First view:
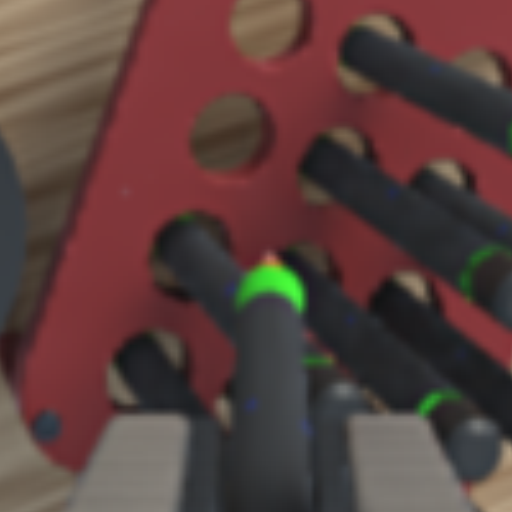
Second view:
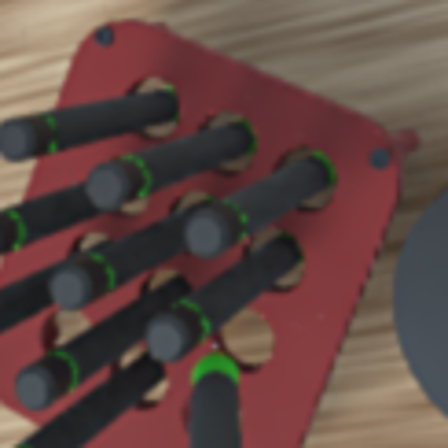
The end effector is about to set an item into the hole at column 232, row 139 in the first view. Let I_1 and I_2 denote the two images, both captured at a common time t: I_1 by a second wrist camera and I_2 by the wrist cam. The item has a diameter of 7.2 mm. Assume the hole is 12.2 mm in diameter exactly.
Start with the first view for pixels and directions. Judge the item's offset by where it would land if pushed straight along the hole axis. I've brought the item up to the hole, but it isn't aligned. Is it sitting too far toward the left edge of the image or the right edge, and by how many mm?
The left edge, 4 mm

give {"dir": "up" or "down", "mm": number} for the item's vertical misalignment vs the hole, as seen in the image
{"dir": "down", "mm": 7}

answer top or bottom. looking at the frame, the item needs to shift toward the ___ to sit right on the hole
top

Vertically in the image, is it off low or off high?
Low

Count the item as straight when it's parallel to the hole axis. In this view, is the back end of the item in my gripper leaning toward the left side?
Yes
